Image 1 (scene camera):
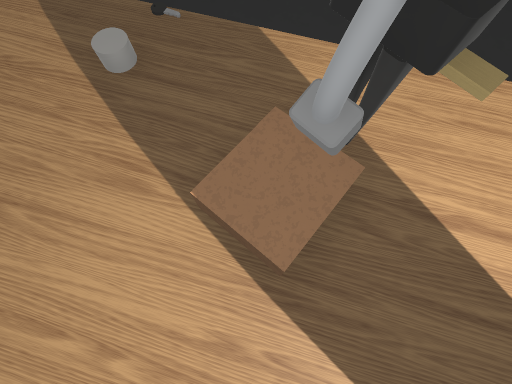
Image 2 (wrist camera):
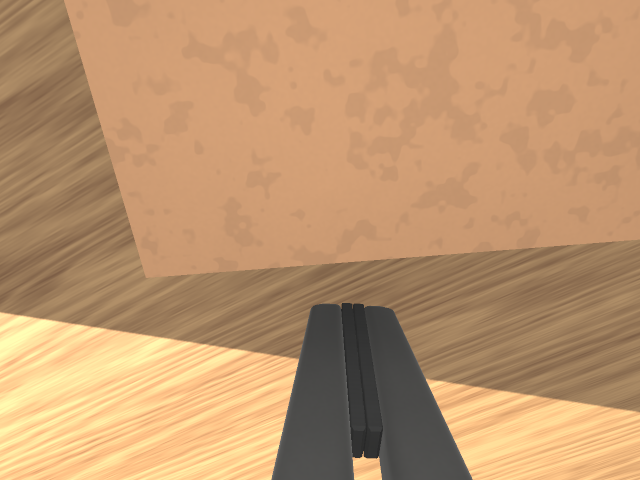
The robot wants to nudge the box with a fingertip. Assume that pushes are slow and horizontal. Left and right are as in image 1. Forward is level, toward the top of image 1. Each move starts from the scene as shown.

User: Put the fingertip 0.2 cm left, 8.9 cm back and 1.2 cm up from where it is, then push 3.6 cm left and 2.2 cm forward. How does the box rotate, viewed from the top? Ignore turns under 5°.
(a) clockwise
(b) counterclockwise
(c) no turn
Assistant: c

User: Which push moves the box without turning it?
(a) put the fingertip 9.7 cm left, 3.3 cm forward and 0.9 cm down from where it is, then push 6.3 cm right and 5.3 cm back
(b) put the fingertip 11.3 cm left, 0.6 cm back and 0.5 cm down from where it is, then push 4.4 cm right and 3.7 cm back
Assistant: (b)

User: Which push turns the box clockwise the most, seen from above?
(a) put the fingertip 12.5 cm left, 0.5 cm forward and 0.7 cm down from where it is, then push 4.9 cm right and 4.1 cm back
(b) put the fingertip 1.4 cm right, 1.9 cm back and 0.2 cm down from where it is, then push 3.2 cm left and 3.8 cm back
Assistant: (b)

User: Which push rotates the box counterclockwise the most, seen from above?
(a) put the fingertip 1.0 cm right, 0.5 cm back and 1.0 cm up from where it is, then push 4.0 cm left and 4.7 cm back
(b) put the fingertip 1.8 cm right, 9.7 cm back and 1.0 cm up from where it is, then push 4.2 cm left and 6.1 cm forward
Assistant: (b)

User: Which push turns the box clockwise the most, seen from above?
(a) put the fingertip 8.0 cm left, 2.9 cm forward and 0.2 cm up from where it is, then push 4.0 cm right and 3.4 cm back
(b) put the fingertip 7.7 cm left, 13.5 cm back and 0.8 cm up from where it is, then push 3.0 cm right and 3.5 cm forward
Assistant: (a)

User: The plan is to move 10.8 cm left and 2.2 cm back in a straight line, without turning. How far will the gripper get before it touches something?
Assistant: About 2.5 cm

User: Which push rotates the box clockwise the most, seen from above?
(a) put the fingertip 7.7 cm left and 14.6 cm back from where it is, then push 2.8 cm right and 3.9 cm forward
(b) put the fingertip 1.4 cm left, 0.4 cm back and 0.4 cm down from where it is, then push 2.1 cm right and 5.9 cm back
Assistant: (b)
